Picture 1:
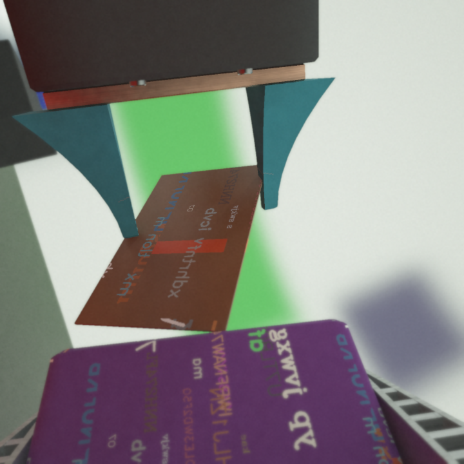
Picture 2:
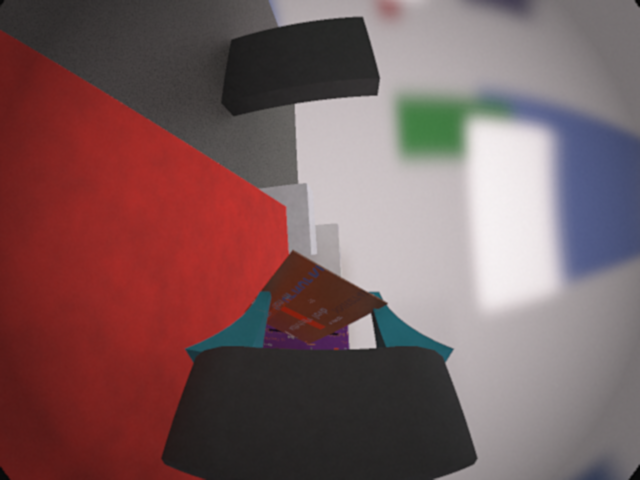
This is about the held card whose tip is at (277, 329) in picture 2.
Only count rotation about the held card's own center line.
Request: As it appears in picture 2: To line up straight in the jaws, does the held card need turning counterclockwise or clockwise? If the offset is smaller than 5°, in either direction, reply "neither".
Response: Counterclockwise

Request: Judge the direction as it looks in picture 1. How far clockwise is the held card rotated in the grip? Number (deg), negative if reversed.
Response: -16
